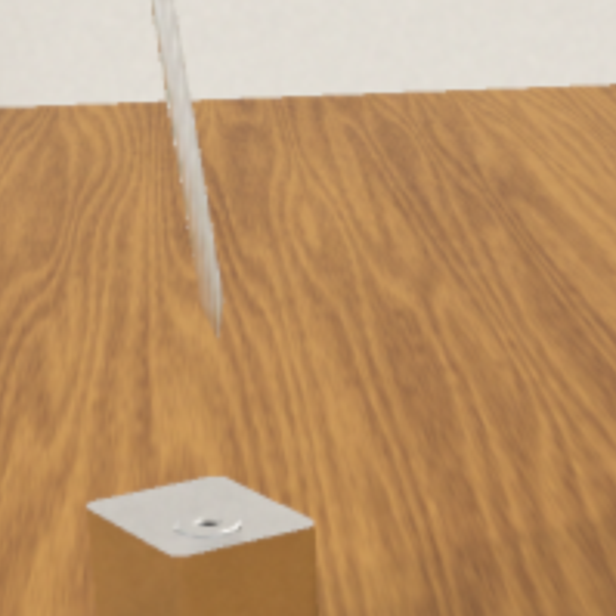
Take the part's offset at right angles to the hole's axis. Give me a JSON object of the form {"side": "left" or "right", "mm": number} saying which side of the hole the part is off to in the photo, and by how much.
{"side": "right", "mm": 4}
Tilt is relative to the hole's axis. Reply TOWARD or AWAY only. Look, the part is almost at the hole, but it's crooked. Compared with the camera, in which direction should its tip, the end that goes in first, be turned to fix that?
AWAY
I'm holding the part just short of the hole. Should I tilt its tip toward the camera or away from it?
Away from the camera.
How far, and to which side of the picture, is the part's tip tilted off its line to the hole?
6° to the right
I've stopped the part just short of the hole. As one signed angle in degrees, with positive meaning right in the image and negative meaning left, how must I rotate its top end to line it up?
6°
